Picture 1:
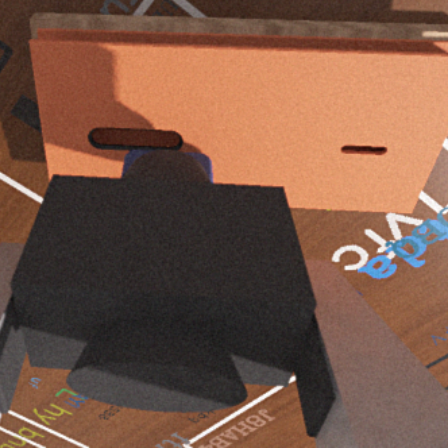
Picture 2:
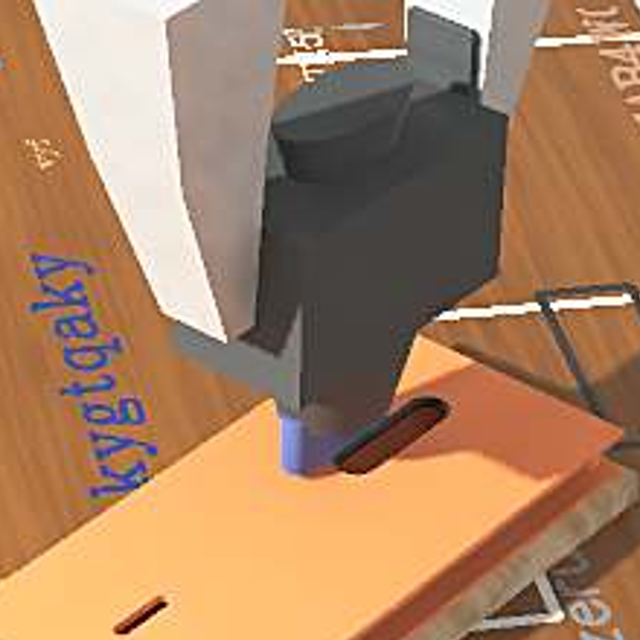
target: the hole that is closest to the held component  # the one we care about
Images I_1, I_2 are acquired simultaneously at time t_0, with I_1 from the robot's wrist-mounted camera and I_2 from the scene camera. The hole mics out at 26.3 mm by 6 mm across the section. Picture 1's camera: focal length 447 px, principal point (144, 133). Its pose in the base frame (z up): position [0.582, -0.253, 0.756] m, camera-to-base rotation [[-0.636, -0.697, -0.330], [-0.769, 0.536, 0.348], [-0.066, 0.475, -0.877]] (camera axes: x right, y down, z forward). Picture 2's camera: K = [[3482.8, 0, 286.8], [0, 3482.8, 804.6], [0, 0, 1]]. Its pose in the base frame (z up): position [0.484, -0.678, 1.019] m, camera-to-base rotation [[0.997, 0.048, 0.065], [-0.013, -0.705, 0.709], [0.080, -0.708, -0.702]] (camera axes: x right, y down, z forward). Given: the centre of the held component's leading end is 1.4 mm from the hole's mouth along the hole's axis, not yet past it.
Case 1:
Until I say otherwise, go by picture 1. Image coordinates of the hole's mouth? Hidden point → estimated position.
(135, 140)
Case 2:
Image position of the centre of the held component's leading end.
(168, 158)
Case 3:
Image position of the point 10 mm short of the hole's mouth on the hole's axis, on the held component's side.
(132, 160)
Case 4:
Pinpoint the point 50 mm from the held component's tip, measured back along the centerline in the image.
(160, 304)
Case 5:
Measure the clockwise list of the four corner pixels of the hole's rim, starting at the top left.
(91, 129), (179, 133), (178, 150), (92, 146)
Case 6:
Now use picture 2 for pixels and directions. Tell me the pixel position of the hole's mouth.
(392, 435)
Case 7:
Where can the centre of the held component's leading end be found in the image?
(333, 442)
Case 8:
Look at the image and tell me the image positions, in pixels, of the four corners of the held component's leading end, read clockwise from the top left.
(277, 467), (365, 406), (389, 417), (301, 479)
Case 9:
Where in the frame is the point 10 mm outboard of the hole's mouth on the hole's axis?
(394, 387)
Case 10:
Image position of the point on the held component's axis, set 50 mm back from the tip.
(341, 190)
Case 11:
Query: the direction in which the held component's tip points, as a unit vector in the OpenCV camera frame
[-0.02, 0.75, 0.66]
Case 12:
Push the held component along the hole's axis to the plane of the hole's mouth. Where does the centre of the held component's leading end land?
(333, 449)
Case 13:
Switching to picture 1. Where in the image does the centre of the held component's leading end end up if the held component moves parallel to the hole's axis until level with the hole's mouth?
(168, 155)
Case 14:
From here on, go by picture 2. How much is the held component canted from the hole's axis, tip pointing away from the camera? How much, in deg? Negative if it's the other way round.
0
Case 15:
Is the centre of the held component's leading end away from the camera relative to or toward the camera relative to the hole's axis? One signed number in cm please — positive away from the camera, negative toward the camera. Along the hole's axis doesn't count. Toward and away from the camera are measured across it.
-0.46
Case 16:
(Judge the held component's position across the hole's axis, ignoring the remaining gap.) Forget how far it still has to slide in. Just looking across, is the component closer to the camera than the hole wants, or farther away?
closer
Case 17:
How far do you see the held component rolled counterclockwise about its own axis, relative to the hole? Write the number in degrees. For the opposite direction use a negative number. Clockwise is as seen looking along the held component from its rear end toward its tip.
0
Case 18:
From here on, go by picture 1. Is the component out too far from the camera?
Yes
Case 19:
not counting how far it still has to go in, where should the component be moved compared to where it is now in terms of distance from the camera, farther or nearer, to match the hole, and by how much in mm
nearer, 4.7 mm
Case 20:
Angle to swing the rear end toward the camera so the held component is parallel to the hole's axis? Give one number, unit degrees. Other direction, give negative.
0
